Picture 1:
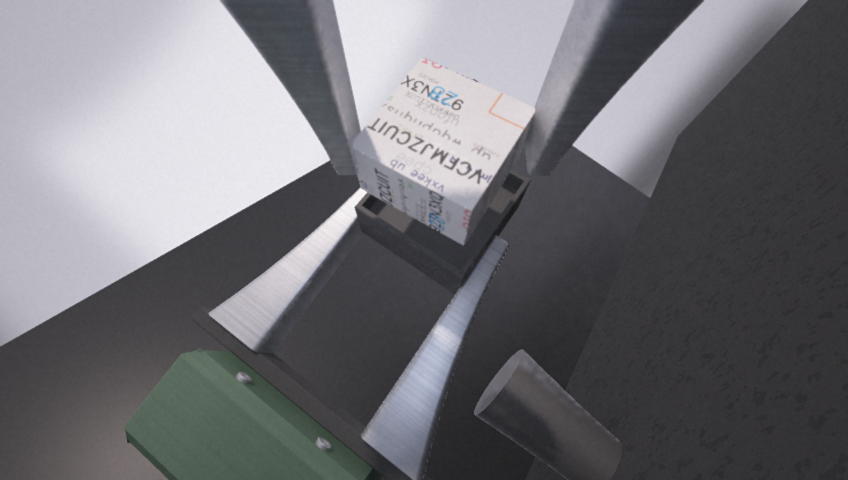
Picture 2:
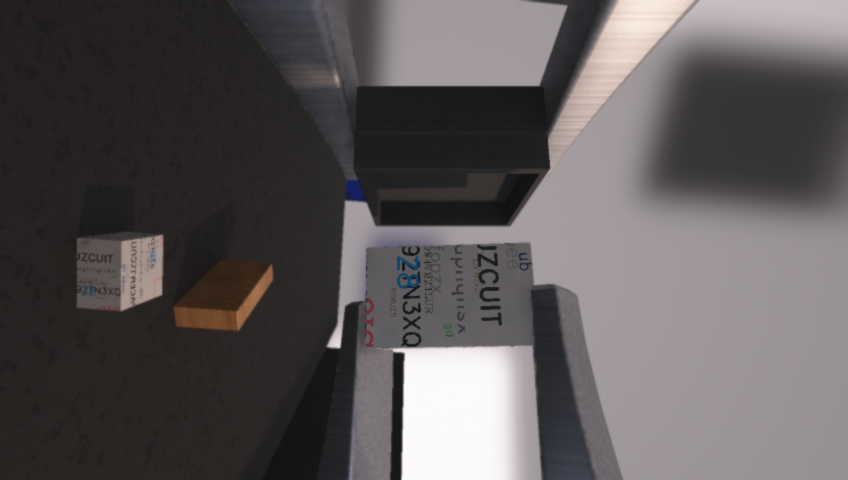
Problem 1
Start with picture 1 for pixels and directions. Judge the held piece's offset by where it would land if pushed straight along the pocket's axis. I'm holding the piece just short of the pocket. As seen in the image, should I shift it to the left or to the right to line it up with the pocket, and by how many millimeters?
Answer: To the right, 1.4 mm
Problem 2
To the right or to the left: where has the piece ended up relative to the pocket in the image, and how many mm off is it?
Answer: To the left, 1.4 mm
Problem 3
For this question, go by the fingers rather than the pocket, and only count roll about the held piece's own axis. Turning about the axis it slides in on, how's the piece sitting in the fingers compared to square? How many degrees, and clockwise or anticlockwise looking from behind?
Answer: 31 degrees clockwise
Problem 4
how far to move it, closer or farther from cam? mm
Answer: farther, 2.5 mm
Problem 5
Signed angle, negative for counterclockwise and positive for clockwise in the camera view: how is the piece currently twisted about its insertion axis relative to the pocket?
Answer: -4°
